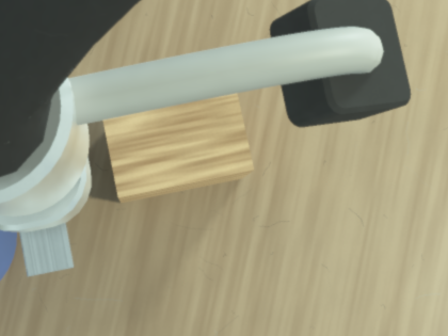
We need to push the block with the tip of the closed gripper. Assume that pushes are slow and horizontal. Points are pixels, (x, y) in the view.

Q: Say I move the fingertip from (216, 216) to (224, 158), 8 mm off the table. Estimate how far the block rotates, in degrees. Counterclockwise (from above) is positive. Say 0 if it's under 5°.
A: 32

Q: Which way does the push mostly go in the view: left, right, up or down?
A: up
